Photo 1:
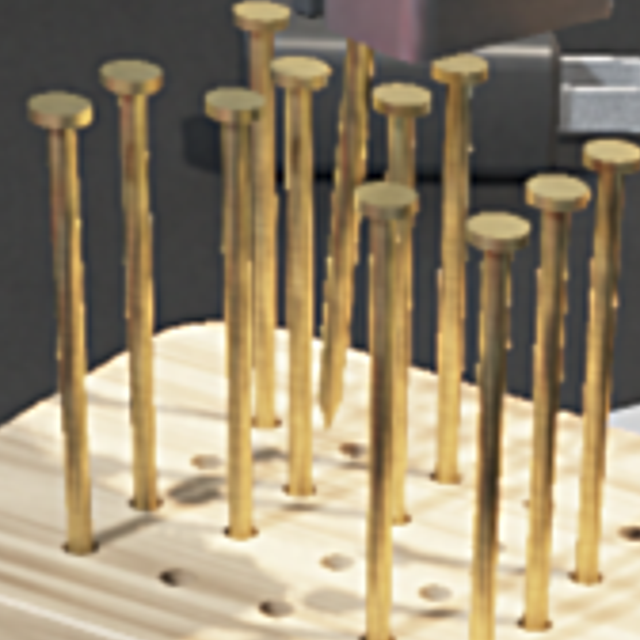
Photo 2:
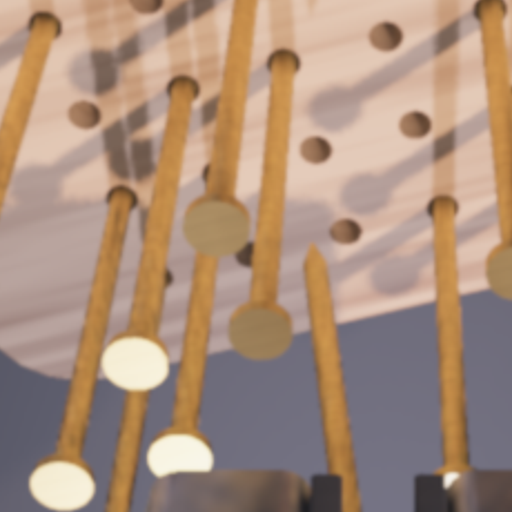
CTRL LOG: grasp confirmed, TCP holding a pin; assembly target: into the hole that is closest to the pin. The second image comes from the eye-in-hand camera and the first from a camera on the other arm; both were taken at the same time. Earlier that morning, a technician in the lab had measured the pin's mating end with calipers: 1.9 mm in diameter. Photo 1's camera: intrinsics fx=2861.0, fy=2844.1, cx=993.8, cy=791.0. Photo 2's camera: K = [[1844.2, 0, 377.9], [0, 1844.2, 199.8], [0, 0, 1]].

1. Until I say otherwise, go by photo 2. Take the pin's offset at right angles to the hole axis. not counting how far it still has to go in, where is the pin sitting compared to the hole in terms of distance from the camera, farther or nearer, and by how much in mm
farther, 1.2 mm
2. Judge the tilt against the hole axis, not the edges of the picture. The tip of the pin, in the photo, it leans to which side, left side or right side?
left
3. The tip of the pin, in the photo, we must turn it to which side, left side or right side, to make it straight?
right
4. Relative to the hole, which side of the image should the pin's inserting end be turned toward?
Right
